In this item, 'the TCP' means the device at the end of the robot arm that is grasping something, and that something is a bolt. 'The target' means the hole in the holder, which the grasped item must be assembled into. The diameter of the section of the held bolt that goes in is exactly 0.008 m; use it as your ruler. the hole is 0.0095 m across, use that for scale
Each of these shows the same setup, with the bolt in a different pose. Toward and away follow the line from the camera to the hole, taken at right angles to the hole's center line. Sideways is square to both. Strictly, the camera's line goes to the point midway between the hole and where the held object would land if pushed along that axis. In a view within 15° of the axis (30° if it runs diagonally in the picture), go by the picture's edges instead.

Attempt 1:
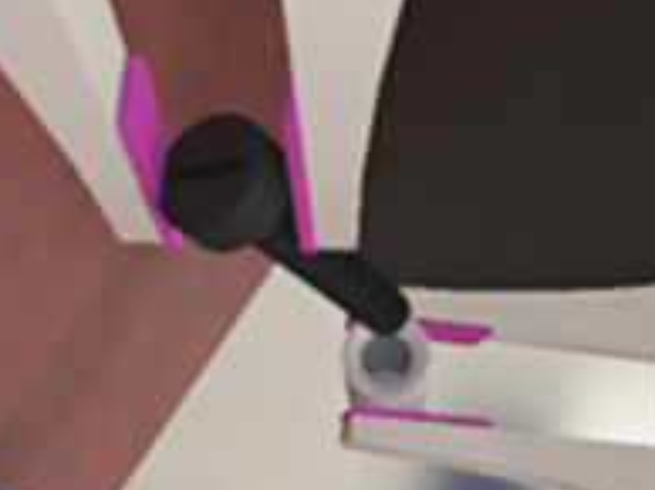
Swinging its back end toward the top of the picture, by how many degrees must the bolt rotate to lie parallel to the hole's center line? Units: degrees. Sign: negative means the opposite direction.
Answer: -4
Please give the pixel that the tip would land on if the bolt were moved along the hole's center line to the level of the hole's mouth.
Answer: [388, 357]
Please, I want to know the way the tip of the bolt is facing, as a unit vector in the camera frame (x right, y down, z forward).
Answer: [0.44, 0.27, 0.85]

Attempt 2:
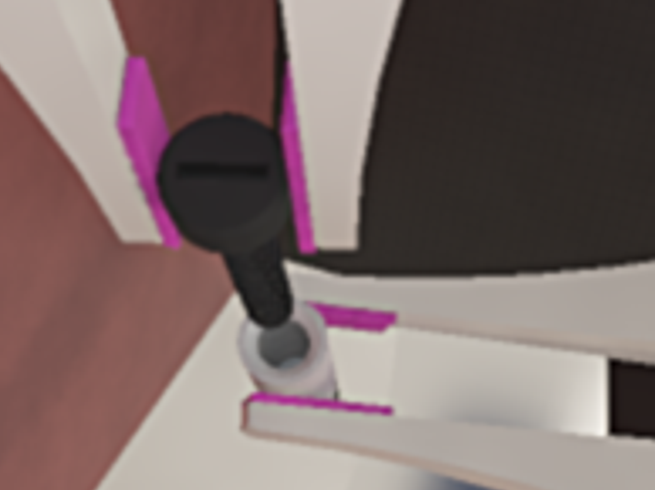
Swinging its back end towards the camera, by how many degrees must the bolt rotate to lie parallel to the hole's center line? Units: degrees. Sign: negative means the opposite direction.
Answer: 0
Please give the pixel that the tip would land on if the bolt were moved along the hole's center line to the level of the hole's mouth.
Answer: [282, 340]
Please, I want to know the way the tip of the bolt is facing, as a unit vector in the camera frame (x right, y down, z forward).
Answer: [0.04, 0.24, 0.97]

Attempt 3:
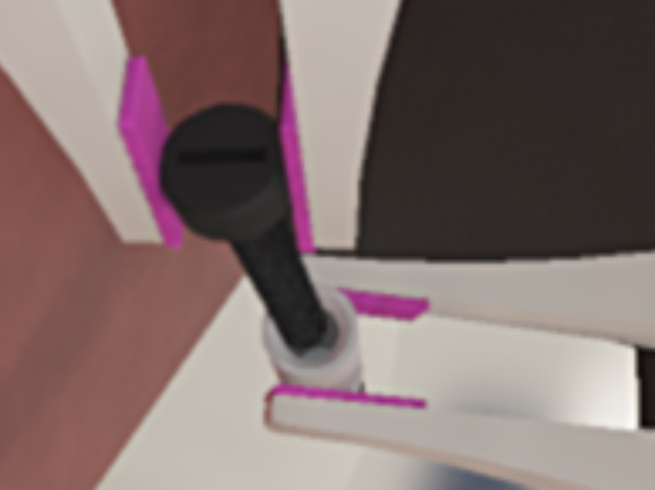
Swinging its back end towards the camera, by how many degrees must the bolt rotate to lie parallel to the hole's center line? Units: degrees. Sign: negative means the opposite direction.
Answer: 8
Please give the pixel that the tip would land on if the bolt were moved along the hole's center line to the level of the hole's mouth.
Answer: [308, 342]
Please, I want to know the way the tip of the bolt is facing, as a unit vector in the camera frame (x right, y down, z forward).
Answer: [0.15, 0.34, 0.93]

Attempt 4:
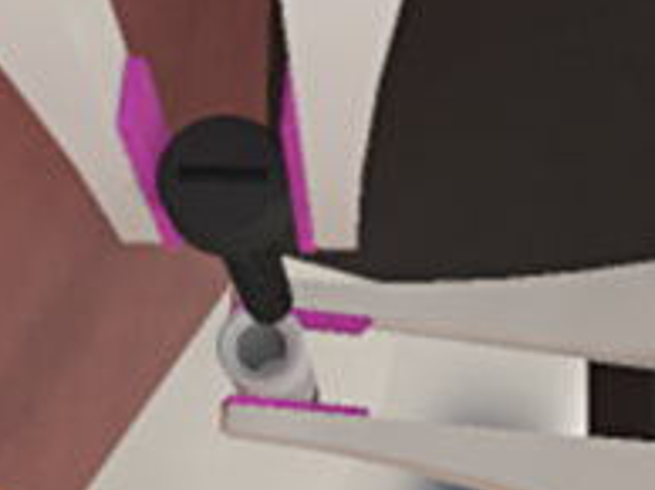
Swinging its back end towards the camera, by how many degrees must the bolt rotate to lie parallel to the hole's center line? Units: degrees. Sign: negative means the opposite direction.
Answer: -1
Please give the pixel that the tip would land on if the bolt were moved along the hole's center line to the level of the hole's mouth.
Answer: [284, 344]
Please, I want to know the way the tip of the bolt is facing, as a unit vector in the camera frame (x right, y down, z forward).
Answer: [0.04, 0.22, 0.98]

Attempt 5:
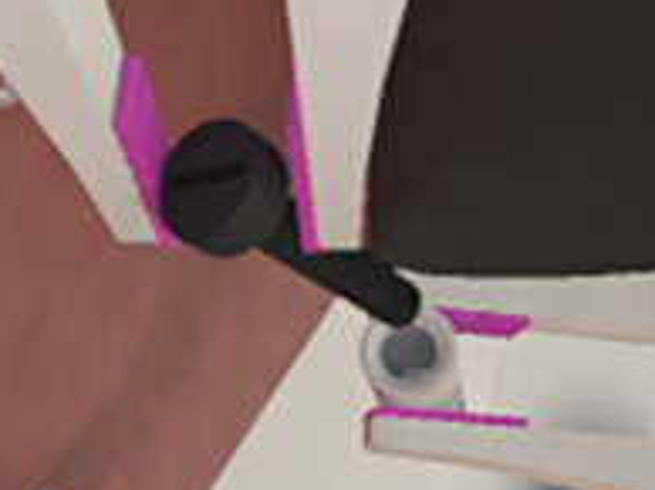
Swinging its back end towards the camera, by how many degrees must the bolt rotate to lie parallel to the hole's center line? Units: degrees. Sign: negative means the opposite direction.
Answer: 7
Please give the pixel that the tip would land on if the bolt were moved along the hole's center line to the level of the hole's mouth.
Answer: [406, 326]
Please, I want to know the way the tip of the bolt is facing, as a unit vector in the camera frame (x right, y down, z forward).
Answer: [0.48, 0.23, 0.84]

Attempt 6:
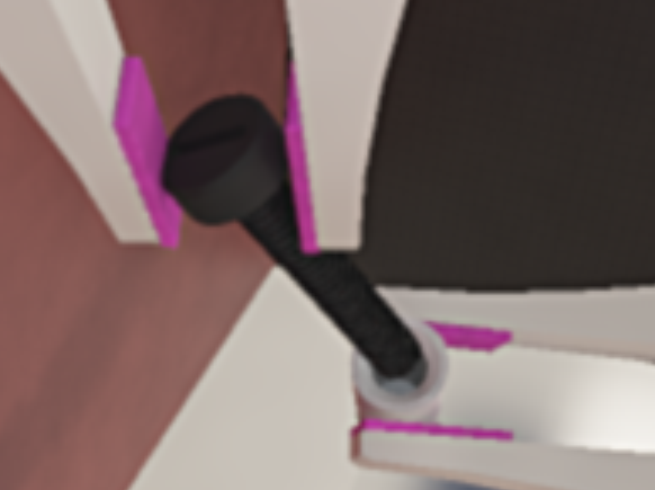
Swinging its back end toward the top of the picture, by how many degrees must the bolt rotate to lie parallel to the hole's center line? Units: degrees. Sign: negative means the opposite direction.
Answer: -17
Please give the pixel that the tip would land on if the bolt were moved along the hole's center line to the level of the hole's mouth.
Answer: [398, 380]
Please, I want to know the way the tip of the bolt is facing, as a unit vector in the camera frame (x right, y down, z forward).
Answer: [0.47, 0.48, 0.74]

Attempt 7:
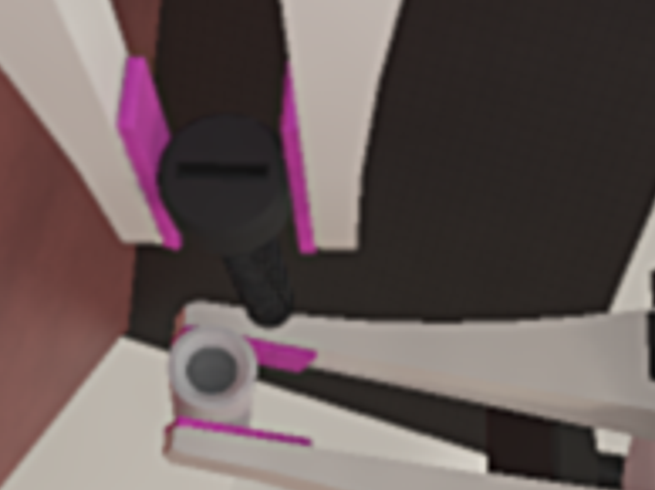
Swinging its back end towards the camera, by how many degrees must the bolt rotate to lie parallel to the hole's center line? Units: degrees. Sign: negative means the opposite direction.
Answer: -6
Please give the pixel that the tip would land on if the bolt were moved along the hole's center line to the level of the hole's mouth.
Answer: [262, 366]
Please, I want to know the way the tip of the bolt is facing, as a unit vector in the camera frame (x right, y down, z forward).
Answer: [0.04, 0.24, 0.97]
